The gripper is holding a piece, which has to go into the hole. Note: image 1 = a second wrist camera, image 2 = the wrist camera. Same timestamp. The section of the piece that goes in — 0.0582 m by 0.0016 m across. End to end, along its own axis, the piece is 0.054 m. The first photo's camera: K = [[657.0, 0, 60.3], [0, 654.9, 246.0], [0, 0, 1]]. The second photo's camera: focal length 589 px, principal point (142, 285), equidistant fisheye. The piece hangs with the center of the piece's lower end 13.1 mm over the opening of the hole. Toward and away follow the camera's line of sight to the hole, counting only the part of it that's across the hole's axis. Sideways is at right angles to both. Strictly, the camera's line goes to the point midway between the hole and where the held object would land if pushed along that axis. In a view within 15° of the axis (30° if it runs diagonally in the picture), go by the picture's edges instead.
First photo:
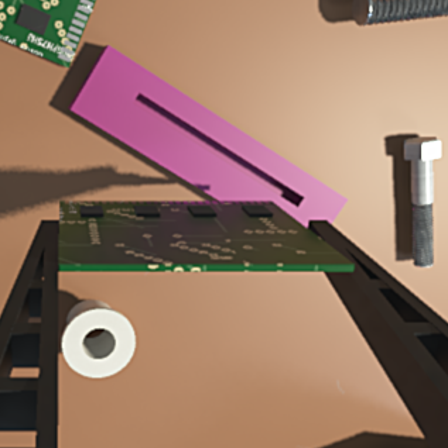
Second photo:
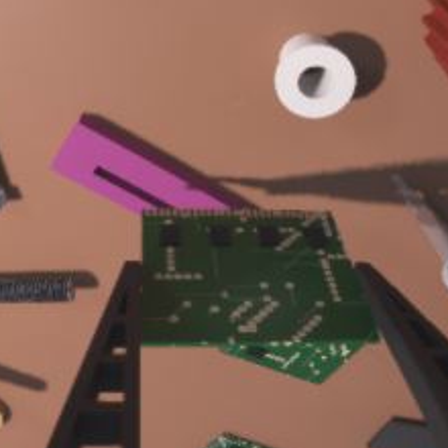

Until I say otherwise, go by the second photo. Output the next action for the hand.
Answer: Swing the piece's rear end 6° to the left and 3° away from the viewer, pivoting on its leading end. Twist it 31° clockwise, as seen from its rear end. Shift the piece 20 mm to the left and 11 mm away from the viewer. Then push it straight in.
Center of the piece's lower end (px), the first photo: (165, 203)
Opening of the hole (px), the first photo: (221, 152)
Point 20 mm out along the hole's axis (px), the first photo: (246, 160)
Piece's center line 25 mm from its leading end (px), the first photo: (181, 228)
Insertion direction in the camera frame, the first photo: [-0.10, -0.25, 0.96]
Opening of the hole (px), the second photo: (174, 212)
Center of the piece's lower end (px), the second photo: (237, 210)
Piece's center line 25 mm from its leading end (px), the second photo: (249, 264)
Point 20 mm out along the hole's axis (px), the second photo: (170, 252)
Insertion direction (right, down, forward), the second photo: [0.10, -0.71, 0.70]
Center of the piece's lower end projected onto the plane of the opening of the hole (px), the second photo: (236, 185)
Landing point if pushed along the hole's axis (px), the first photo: (154, 194)

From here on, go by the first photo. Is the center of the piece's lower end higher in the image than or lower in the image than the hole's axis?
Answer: Lower

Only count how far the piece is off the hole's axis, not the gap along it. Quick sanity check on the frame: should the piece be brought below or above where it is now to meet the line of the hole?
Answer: Above
